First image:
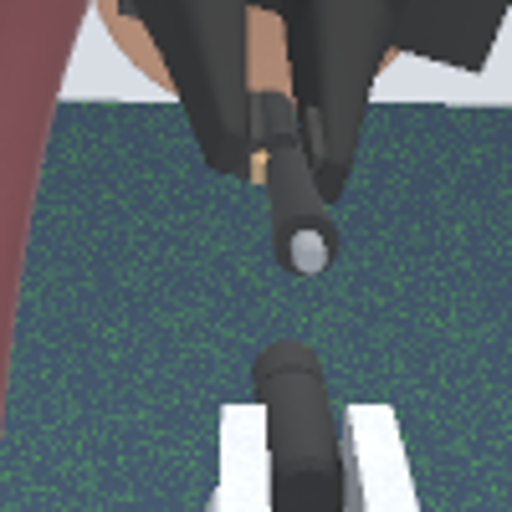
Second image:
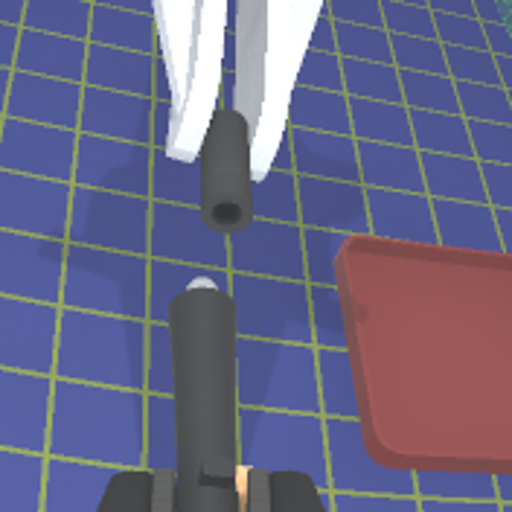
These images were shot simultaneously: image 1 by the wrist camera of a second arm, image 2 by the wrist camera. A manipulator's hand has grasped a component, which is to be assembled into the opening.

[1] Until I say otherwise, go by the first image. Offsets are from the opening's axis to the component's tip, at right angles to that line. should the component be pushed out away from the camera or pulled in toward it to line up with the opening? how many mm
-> pushed out away from the camera, 2 mm
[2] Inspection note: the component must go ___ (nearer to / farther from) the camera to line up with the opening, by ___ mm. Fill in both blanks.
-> Farther from, 2 mm
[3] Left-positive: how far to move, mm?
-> 6 mm
